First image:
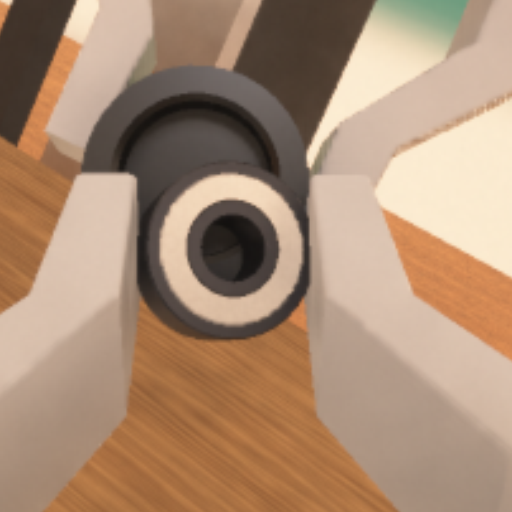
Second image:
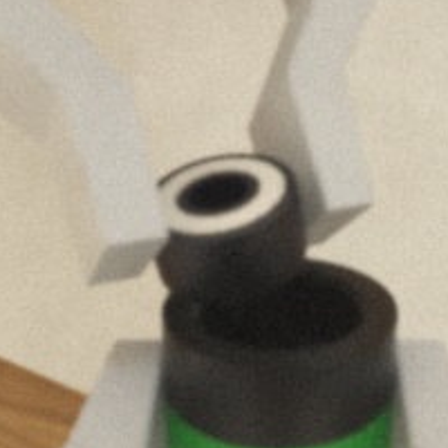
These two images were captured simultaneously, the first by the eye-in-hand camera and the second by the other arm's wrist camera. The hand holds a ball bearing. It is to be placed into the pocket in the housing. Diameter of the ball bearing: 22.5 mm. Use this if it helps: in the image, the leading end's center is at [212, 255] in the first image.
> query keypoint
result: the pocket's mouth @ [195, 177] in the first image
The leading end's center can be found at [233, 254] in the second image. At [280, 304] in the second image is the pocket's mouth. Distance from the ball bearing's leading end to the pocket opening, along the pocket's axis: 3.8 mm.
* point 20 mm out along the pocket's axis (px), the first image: [191, 169]
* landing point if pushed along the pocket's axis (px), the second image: [233, 277]
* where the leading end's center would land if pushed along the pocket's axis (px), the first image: [212, 254]
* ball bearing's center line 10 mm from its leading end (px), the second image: [219, 198]

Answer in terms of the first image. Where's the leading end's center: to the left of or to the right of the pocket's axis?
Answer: right

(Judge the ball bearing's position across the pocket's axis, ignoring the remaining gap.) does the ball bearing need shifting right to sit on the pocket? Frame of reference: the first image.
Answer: no
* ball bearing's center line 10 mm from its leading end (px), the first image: [231, 248]

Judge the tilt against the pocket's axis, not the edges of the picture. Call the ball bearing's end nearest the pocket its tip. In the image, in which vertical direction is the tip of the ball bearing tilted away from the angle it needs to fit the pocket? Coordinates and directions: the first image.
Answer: Down

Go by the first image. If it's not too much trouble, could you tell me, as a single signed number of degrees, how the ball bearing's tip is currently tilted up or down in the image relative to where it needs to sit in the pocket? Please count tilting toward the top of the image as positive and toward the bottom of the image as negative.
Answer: -7°

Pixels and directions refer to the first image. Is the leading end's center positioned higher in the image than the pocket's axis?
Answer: no

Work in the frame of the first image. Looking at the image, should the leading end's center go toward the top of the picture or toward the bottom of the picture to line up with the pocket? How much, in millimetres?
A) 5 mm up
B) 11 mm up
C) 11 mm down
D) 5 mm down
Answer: B
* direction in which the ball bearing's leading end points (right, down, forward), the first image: [-0.28, 0.30, 0.91]
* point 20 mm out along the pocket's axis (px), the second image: [281, 169]

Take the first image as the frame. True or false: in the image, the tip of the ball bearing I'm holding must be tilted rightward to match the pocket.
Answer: True
